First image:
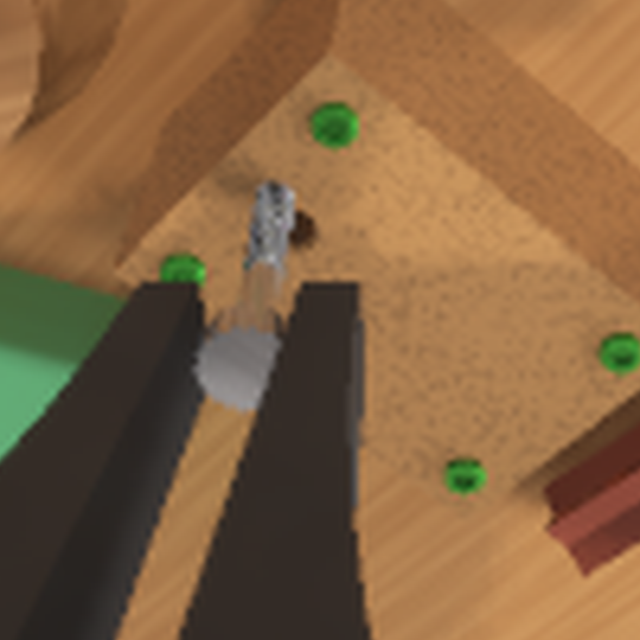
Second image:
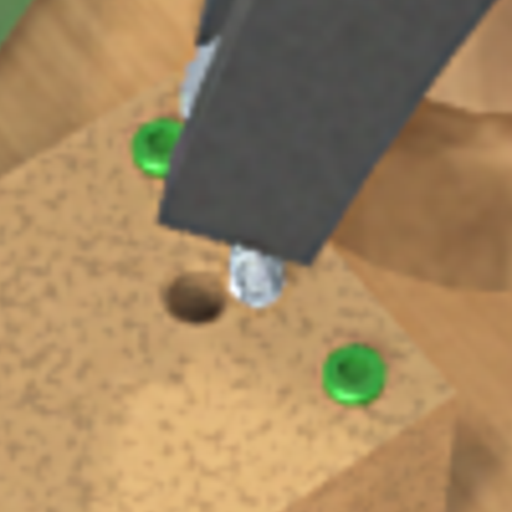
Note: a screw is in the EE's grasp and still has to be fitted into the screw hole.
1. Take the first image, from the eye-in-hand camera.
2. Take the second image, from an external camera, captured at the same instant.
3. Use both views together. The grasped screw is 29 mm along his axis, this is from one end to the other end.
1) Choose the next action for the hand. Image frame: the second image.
Move the screw 4.6 mm left. Then slide it straight in.
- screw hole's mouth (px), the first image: (291, 231)
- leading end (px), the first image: (275, 196)
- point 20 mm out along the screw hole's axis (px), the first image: (268, 349)
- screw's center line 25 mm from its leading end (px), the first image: (252, 345)
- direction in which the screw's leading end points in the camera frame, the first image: [-0.03, -0.60, 0.80]
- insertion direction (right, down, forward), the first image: [0.00, -0.60, 0.80]
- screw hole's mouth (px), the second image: (197, 292)
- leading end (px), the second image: (257, 285)
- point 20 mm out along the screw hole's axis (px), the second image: (190, 153)
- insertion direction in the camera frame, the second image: [-0.01, 0.47, 0.88]
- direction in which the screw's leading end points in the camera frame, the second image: [-0.01, 0.44, 0.90]
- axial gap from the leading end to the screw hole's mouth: 0.2 mm
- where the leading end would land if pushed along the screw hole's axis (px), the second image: (257, 286)
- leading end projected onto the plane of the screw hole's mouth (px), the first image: (275, 195)
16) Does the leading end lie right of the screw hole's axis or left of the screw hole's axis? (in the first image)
left
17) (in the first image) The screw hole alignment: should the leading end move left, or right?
right
